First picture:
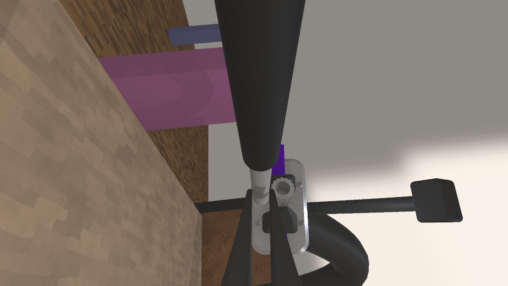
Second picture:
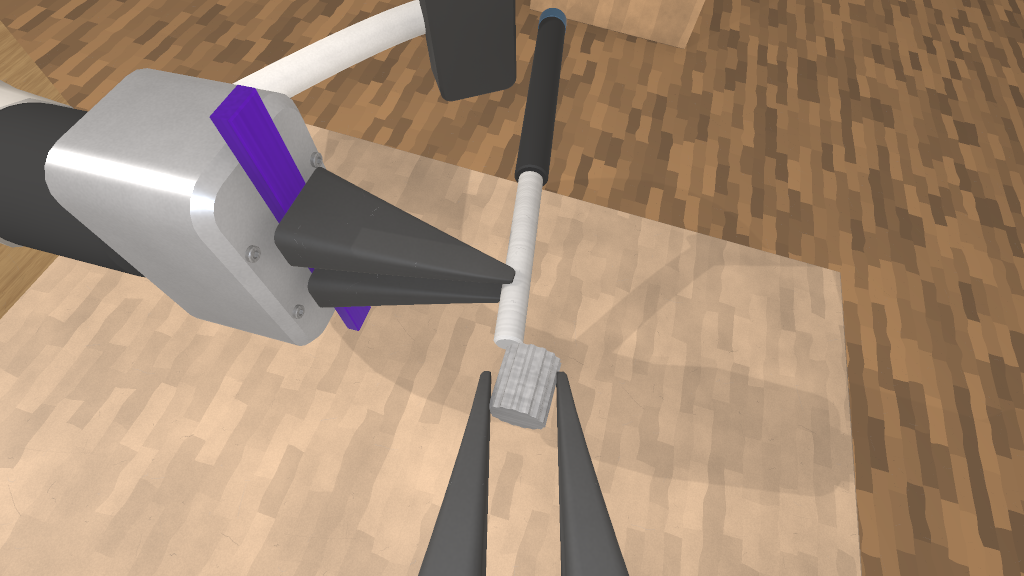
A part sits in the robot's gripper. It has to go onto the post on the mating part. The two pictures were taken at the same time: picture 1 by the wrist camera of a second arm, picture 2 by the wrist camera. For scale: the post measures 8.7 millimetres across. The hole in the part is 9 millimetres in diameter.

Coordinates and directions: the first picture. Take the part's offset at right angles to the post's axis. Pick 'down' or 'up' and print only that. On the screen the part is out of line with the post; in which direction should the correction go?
down
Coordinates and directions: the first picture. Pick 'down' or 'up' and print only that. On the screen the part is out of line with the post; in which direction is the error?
up
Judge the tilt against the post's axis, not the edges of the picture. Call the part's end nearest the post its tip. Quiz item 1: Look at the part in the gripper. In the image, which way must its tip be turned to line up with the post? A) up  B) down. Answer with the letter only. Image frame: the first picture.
B
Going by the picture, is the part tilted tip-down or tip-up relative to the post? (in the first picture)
tip-up
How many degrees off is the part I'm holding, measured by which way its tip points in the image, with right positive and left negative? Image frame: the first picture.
2°
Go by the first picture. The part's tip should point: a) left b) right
a
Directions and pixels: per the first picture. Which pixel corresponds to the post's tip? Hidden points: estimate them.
[260, 197]
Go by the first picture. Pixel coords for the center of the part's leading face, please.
[283, 187]
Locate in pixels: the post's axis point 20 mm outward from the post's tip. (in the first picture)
[260, 204]
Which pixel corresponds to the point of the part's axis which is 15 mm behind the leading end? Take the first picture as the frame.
[280, 197]
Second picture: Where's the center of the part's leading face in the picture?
[533, 356]
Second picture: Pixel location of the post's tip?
[508, 344]
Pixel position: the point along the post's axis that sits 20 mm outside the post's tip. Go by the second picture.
[498, 411]
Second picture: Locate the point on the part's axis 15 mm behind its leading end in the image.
[517, 411]
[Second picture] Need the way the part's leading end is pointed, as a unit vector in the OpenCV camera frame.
[0.27, -0.84, 0.47]
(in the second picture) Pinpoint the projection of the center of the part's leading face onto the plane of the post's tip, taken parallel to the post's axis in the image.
[537, 325]
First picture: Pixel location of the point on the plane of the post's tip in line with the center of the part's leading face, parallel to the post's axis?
[284, 184]
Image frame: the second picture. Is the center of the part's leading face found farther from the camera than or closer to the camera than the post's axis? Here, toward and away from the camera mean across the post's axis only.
Closer
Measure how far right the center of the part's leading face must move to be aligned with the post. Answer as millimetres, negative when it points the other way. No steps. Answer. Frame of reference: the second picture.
-7.3
